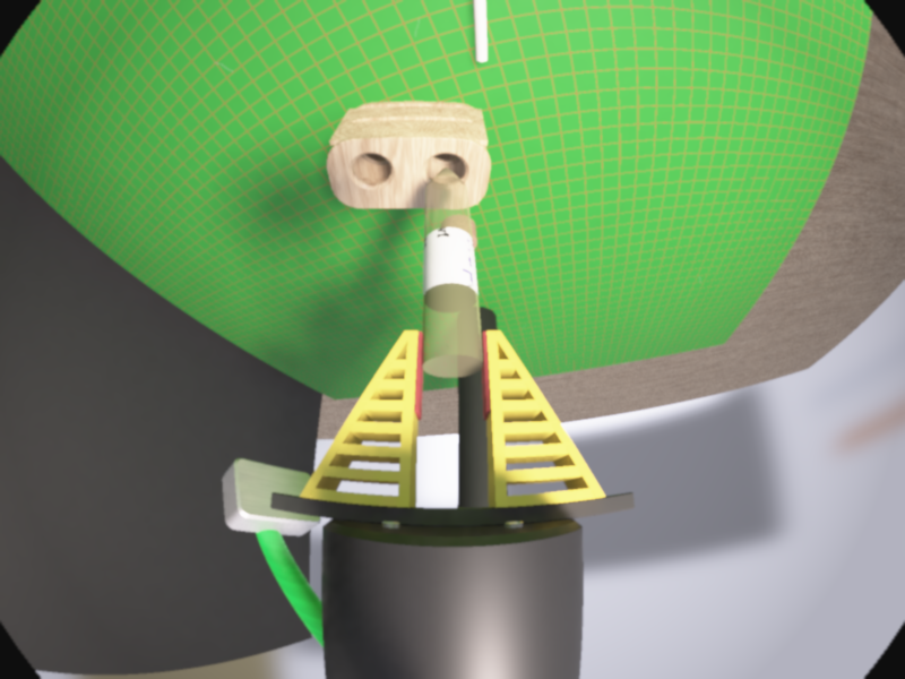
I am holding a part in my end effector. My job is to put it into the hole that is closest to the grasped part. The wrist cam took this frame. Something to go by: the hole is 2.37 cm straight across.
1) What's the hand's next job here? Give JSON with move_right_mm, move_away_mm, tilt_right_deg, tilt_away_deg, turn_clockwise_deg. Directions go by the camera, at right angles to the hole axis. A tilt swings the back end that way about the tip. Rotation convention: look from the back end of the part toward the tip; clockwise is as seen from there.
{"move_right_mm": 0.1, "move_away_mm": 1.1, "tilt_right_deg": -2, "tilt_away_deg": -2, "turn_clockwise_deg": 0}
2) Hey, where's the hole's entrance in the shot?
(445, 171)
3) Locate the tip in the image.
(445, 171)
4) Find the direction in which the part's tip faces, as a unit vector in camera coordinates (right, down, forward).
[-0.04, -0.90, 0.44]
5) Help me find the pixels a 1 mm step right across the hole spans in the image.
1.7
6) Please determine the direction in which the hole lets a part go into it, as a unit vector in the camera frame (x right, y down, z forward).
[-0.01, -0.88, 0.47]
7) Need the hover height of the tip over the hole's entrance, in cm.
0.12
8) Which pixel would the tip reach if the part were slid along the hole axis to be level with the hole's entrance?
(445, 170)
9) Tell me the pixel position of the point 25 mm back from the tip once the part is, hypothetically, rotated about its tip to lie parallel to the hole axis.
(445, 196)
